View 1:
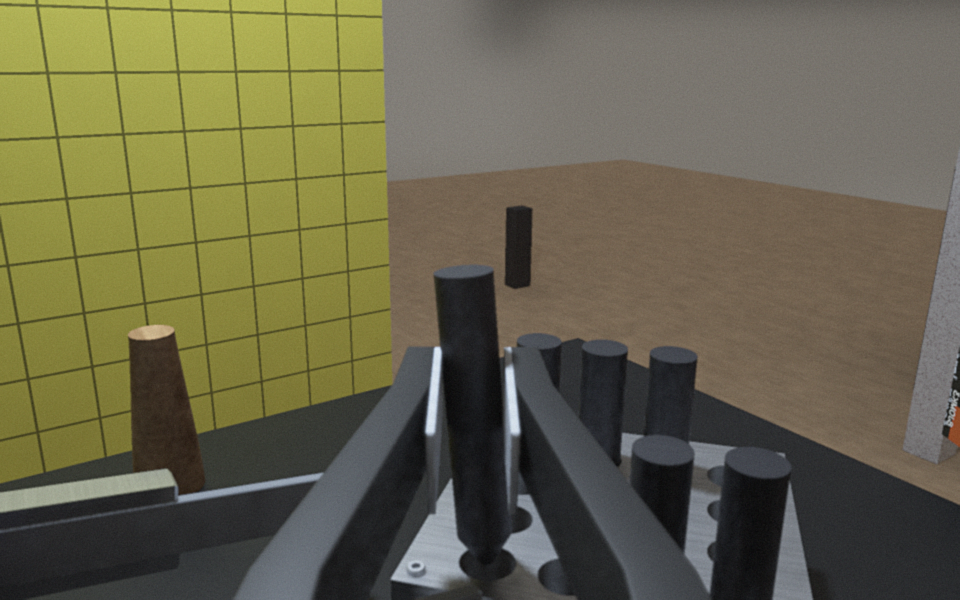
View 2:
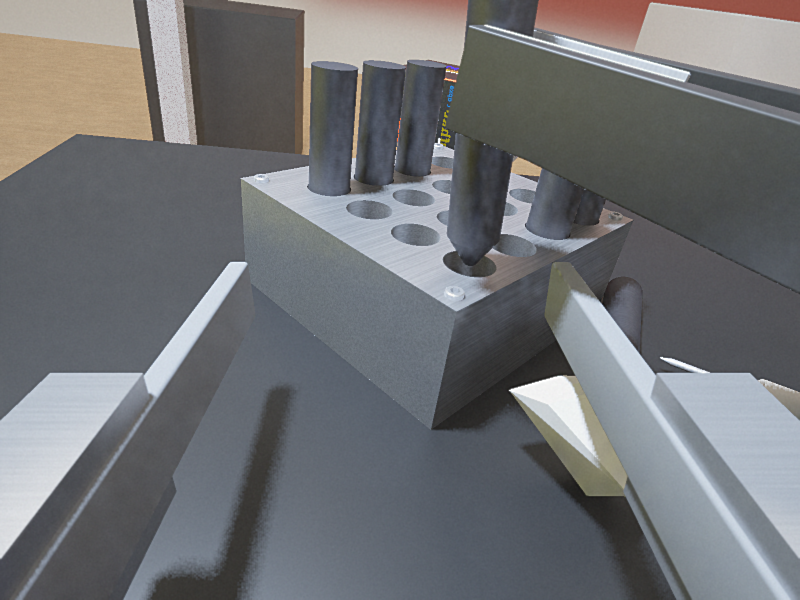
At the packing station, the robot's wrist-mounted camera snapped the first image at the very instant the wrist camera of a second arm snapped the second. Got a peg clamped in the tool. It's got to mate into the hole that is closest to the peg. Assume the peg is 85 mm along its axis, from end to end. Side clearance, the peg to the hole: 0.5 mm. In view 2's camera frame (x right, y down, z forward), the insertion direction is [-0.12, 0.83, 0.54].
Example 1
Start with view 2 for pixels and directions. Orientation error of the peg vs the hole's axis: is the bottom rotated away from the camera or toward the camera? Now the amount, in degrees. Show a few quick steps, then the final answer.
Bottom at (469, 262)
50 mm back along its center line: (491, 90)
If it were straight, that would be at (508, 90)
The difference has a component of 2.1 px toward the camera
At about 0.69 px/mm, that's 2.1 / 0.69 = 3.0 mm
Its upper end leans asin(3.0 / 50) = 3° that way, so its bottom points away from the camera
Answer: away, 3 degrees

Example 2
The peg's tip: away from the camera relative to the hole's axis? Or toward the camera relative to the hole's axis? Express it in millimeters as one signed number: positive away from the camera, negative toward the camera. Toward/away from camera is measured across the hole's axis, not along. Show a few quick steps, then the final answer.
View 2: bottom at (469, 262), hole at (469, 263)
View 1: bottom at (486, 561), hole at (487, 562)
Let g be the gap along the axis, d the offset away from view 2's camera, and s the offset to the right in view 2
s ≈ 0.0 mm
In view 2 it looks 0.2 mm out along the axis: 0.89 g + 0.46 d = 0.2
In view 1 it looks -0.2 mm across the axis (right is positive): 0.95 d + 0.31 s = -0.2
Solving: g = 0.3 mm, d = -0.2 mm
Answer: -0.2

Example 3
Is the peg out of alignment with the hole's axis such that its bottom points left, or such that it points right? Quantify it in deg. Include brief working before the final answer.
Bottom at (469, 262)
50 mm back along its center line: (491, 90)
If it were straight, that would be at (508, 90)
The difference has a component of 15.8 px left
At about 4.01 px/mm, that's 15.8 / 4.01 = 3.9 mm
Its upper end leans asin(3.9 / 50) = 4° that way, so its bottom points right
Answer: right, 4 degrees
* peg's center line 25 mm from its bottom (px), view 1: (480, 482)
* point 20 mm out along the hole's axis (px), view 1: (488, 501)
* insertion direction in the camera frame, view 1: [-0.01, 0.95, 0.30]
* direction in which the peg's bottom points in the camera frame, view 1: [0.07, 0.97, 0.25]
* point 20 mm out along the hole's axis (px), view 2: (483, 202)
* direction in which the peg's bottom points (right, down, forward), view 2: [-0.03, 0.81, 0.58]
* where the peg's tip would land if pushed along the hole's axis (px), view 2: (469, 263)
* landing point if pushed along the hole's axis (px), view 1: (486, 562)

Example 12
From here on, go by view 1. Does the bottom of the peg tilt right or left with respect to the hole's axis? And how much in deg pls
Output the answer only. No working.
right, 5 degrees
